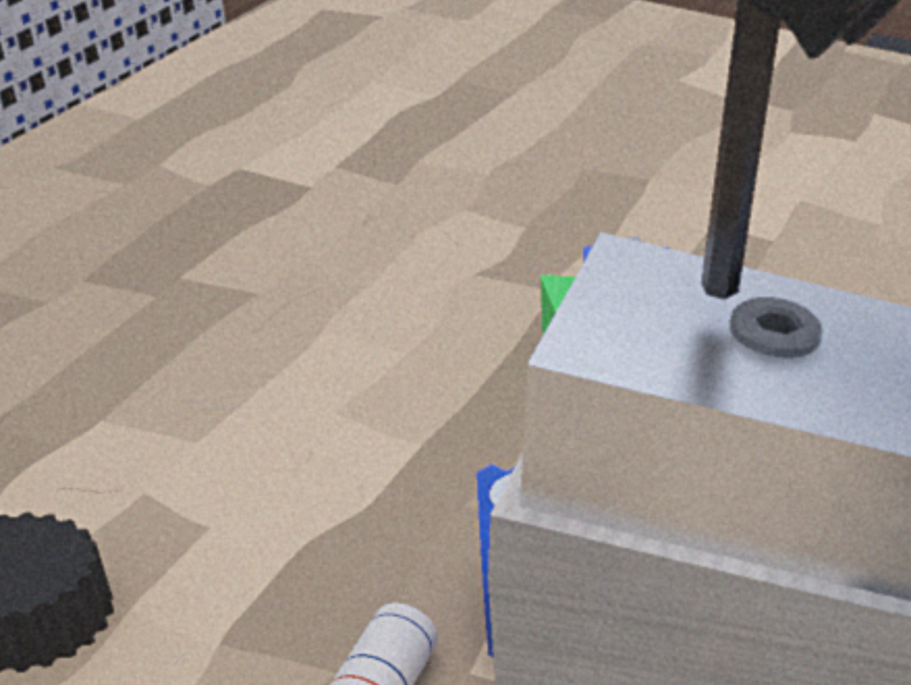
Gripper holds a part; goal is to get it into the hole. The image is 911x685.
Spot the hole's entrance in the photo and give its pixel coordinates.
(777,319)

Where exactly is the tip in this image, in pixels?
(719,290)

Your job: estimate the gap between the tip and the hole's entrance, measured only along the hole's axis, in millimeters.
2 mm

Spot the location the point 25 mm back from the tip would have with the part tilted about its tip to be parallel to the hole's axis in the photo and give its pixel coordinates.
(757,58)

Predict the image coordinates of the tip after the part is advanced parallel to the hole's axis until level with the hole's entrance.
(717,302)

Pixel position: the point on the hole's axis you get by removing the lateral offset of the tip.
(780,307)

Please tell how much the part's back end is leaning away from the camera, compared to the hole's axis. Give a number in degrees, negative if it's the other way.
-4

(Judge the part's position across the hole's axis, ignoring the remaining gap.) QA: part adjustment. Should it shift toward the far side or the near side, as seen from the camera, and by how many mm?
Near side, 1 mm

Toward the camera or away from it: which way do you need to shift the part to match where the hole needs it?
Toward

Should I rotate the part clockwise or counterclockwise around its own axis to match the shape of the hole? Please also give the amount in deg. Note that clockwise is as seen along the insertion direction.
counterclockwise, 2°
